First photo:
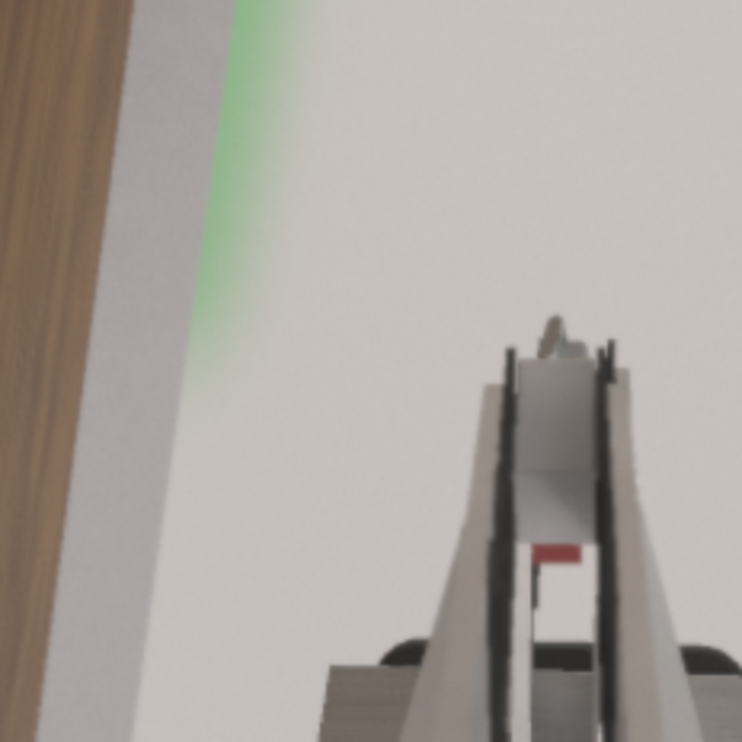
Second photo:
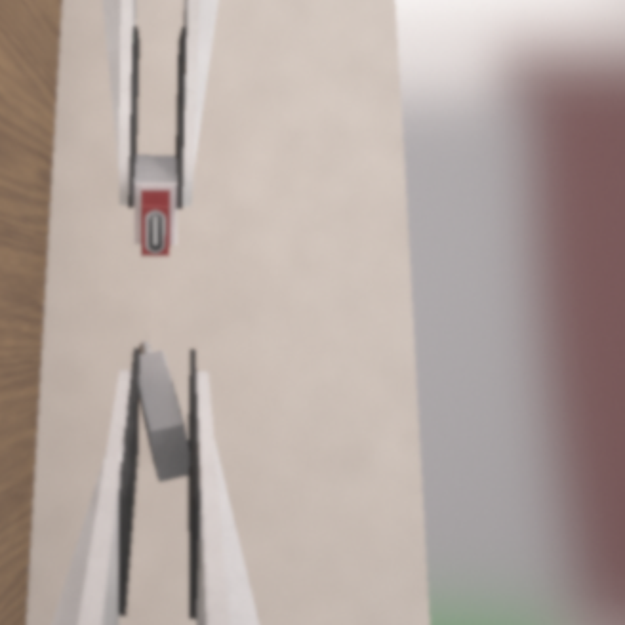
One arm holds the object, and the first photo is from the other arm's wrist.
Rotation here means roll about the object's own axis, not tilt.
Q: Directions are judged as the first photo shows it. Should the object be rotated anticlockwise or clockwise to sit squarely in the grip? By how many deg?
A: Anticlockwise, 9°
